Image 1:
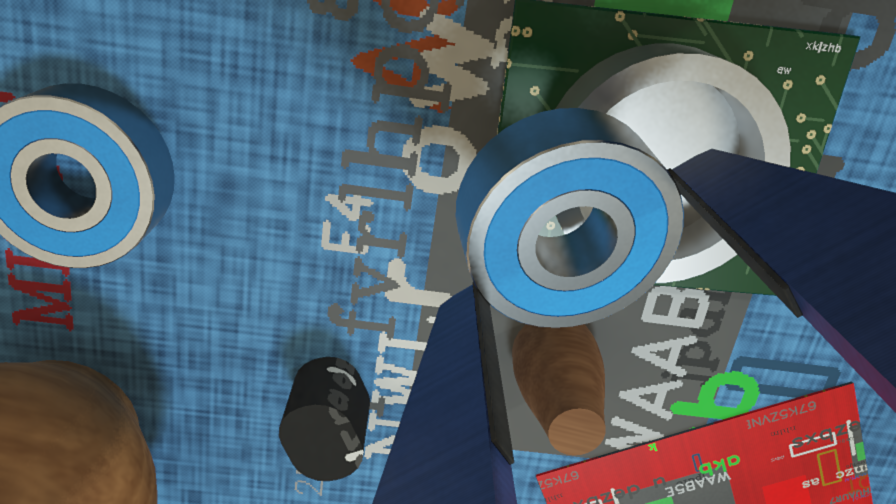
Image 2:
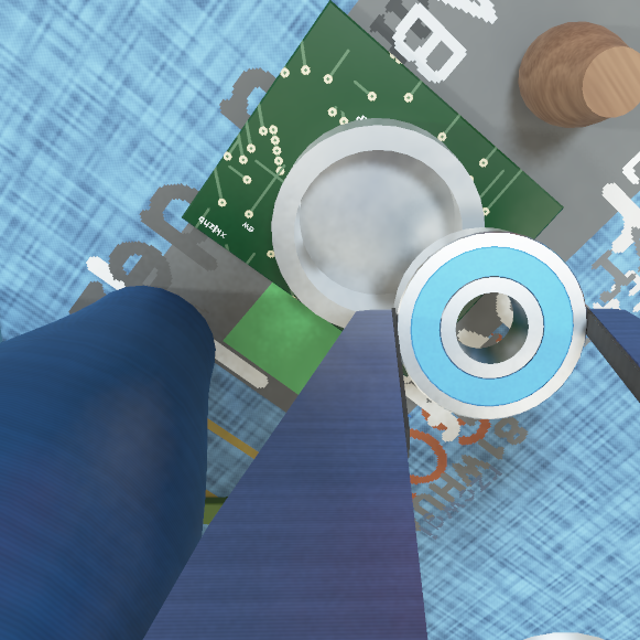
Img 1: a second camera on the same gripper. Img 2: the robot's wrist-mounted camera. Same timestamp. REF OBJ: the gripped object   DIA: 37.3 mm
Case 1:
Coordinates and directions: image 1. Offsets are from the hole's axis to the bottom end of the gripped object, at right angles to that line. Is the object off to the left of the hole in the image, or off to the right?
It's off to the left.
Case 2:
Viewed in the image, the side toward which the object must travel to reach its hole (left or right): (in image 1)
Right
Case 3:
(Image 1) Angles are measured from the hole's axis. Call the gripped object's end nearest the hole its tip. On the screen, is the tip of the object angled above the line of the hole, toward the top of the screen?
Yes
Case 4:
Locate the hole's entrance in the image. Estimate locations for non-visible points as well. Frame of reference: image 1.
[669, 175]
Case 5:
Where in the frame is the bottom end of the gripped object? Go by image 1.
[556, 204]
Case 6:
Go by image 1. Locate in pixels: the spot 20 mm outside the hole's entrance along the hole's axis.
[704, 210]
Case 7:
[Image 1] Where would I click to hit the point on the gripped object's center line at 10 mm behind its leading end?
[571, 233]
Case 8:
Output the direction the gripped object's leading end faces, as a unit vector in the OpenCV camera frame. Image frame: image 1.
[-0.14, -0.56, 0.82]
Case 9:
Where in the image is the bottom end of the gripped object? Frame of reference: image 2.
[480, 315]
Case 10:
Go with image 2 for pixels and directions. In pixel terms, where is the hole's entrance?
[378, 236]
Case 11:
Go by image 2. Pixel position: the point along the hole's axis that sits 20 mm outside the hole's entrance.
[380, 265]
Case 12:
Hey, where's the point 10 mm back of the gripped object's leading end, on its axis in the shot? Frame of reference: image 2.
[489, 325]
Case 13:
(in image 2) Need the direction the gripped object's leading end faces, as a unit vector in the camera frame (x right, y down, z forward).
[-0.02, -0.21, 0.98]
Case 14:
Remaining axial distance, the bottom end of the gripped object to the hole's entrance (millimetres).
15 mm
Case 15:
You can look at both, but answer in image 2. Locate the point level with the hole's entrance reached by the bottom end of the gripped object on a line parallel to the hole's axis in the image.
[469, 290]
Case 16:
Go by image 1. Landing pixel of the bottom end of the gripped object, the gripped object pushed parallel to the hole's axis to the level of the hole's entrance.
[545, 178]
